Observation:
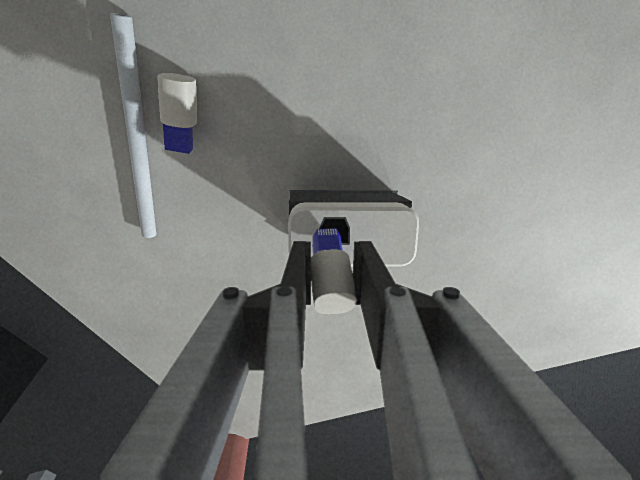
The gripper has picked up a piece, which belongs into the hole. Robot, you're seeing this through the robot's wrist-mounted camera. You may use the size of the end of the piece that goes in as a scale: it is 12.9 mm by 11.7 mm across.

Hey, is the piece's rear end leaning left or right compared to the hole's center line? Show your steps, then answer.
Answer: Leading end at (326, 237)
30 mm back along its center line: (333, 291)
If it were straight, that would be at (329, 256)
The difference has a component of 5.1 px right
At about 2.53 px/mm, that's 5.1 / 2.53 = 2.0 mm
Its rear end leans asin(2.0 / 30) = 4° that way, so its leading end points left
So: right
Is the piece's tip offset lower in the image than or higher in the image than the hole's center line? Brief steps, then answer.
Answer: Leading end at (326, 237), hole at (334, 231)
Gap along the axis ≈ 5.4 mm
Pushed straight in, it lands at (325, 234)
Its miss has a component of 3.4 px down in the image
Scale that way ≈ 2.02 px/mm
Offset = 3.4 / 2.02 = 1.7 mm
So: lower
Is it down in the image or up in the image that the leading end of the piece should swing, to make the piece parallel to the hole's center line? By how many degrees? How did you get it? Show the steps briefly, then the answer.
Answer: Leading end at (326, 237)
30 mm back along its center line: (333, 291)
If it were straight, that would be at (329, 256)
The difference has a component of 39.5 px down in the image
At about 2.38 px/mm, that's 39.5 / 2.38 = 16.6 mm
Its rear end leans asin(16.6 / 30) = 34° that way, so its leading end points up in the image
So: down, 34°
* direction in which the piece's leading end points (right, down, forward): [-0.08, -0.76, 0.65]
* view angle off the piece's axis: 48°
